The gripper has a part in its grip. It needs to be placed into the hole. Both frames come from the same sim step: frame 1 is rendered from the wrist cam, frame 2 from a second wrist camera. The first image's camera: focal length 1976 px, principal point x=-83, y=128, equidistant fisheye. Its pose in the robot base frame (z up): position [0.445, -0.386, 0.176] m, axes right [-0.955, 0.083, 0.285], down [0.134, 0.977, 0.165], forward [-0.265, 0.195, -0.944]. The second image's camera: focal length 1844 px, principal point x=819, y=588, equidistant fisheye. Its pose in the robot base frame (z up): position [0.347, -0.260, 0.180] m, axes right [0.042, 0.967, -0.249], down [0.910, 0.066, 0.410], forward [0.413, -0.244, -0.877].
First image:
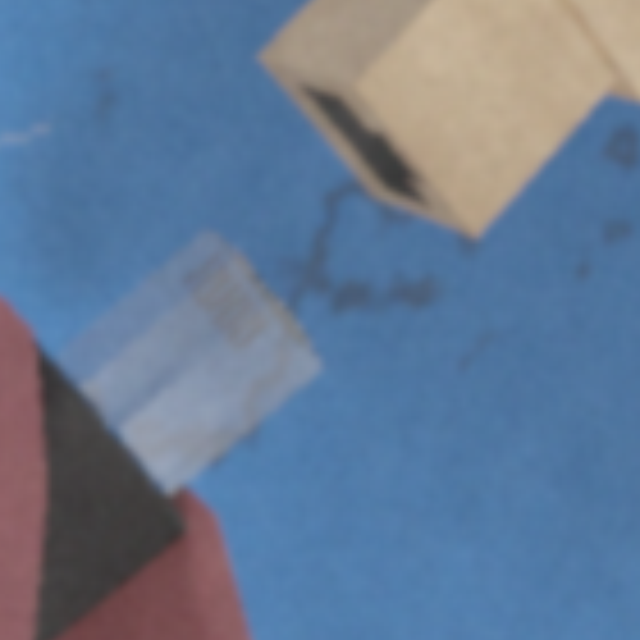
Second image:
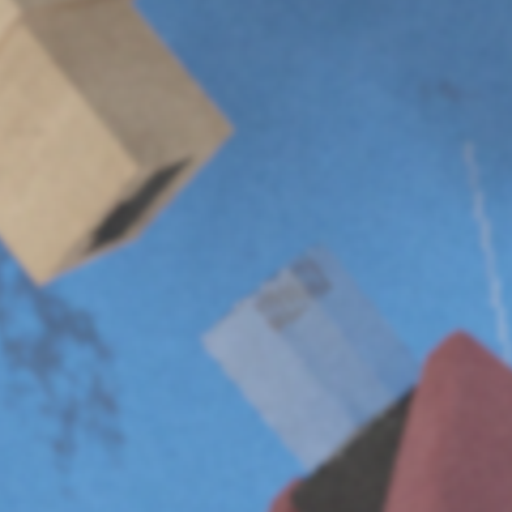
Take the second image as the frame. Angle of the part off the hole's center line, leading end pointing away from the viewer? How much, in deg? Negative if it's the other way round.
-7
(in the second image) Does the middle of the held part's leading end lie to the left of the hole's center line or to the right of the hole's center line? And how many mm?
Right, 3.6 mm
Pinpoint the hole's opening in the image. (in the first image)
x=364, y=145
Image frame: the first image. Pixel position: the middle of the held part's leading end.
x=267, y=296
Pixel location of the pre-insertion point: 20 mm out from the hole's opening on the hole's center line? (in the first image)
x=177, y=343
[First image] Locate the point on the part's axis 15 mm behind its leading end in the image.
x=109, y=428
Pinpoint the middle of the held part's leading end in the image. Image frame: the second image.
x=259, y=288
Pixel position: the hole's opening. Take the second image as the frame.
x=137, y=206
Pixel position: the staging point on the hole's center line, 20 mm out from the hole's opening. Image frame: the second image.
x=282, y=383
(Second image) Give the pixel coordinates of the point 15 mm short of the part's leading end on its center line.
x=370, y=424
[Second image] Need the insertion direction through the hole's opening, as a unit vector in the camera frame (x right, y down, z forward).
[-0.63, -0.76, -0.17]
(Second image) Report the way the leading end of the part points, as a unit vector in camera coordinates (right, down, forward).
[-0.59, -0.75, -0.29]
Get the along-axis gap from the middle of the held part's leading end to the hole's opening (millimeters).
12.6 mm
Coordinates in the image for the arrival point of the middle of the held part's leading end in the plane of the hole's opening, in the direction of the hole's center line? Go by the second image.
x=168, y=177
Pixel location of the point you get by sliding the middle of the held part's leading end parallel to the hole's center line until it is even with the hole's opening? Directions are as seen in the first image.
x=381, y=173
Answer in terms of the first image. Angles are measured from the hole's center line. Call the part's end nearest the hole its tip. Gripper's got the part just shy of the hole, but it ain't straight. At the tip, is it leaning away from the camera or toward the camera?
Toward
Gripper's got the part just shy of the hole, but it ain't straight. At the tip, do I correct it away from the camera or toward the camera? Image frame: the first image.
Away
